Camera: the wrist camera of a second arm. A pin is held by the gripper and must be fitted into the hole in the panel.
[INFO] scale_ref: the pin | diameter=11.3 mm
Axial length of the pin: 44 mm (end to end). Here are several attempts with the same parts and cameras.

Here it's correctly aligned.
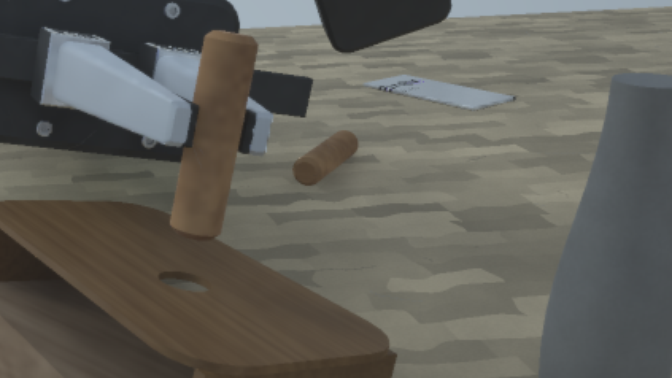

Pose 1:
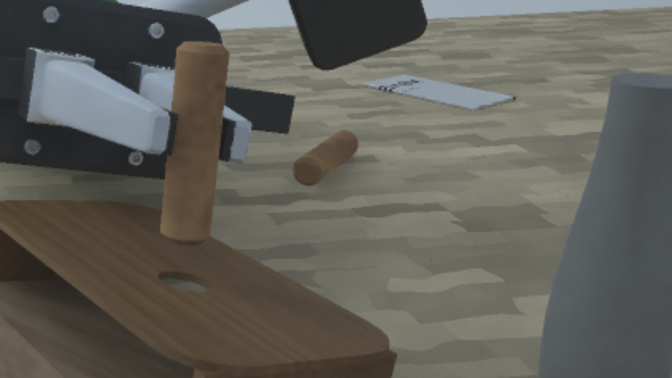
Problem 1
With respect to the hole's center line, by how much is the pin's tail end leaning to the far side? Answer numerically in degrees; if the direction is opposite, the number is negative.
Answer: -2
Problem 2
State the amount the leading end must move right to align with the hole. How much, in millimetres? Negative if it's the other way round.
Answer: 1.9
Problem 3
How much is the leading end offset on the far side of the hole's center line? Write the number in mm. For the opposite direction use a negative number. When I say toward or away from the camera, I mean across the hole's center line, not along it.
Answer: 5.8
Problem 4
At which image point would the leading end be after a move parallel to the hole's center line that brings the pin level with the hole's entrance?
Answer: (178, 271)

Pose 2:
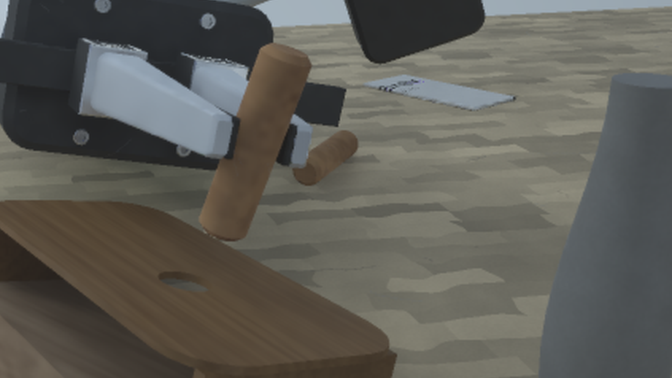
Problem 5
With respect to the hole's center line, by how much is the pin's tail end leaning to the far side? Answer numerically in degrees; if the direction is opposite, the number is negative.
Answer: -8
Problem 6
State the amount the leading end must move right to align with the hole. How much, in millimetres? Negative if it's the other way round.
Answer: -5.6
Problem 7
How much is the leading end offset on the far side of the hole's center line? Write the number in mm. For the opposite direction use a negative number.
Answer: 8.8
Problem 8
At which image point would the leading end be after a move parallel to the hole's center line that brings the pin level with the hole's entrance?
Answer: (212, 274)

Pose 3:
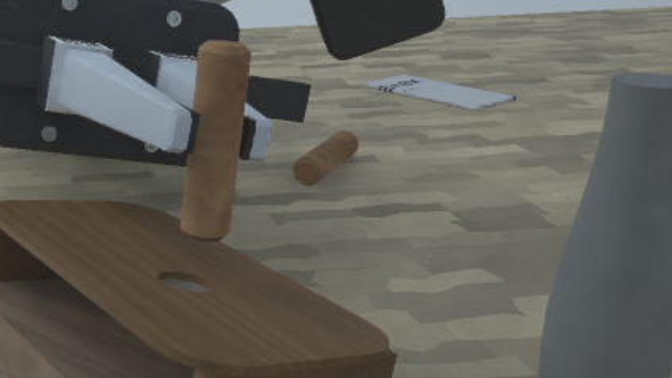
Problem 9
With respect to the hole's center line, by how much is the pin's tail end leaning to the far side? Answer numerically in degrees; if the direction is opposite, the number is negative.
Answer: -5
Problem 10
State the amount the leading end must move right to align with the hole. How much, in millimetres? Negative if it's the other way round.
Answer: -2.2
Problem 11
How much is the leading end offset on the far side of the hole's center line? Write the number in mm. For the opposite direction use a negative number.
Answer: 9.6
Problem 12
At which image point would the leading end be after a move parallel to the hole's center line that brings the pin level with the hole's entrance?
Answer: (197, 270)

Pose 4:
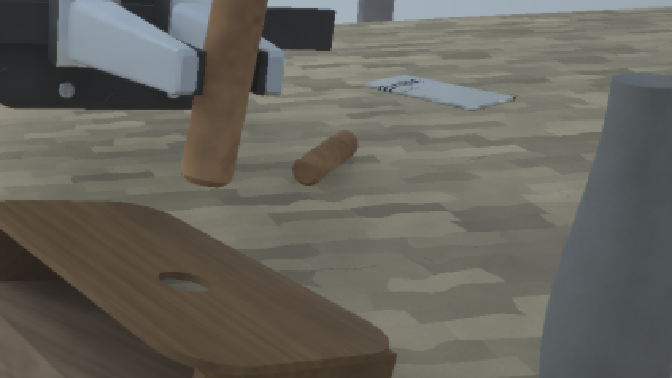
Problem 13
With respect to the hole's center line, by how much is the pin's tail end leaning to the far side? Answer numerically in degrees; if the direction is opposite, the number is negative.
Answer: 0
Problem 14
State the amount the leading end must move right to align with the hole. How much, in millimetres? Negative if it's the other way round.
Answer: -0.1
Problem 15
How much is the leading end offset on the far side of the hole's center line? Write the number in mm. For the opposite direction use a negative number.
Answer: -0.2
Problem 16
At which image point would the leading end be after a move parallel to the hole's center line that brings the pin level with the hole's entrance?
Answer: (185, 281)

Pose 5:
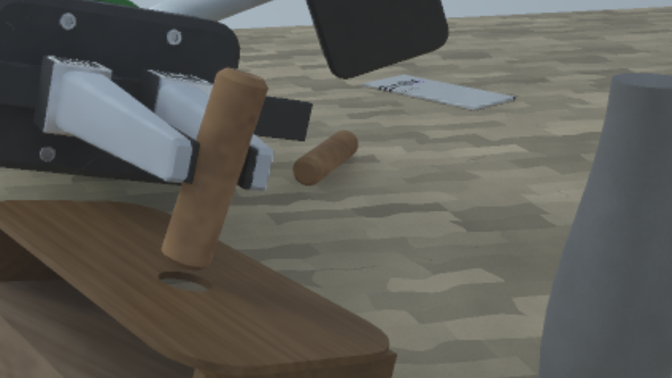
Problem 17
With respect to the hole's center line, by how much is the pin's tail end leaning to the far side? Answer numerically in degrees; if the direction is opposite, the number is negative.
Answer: -1
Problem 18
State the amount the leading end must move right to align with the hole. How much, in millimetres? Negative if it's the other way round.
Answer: 1.1
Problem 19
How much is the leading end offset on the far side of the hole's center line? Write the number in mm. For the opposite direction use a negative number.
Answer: 3.2
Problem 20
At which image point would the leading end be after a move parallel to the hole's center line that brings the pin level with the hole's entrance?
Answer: (181, 275)

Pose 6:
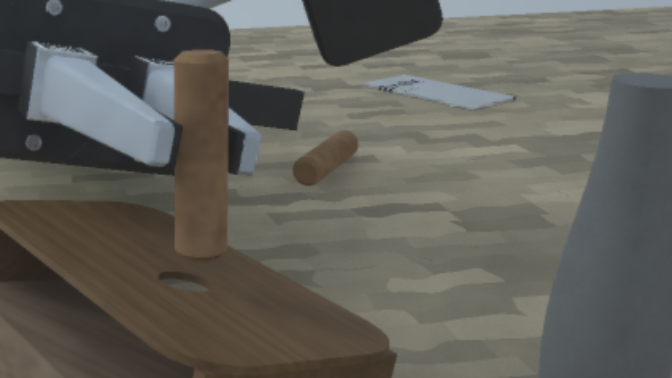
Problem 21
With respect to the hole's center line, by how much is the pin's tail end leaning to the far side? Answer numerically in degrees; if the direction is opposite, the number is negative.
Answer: -4
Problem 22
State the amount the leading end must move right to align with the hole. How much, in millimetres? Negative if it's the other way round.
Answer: -2.3
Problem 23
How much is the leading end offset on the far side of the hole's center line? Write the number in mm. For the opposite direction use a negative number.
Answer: -1.0
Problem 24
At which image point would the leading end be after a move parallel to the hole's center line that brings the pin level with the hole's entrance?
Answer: (195, 284)
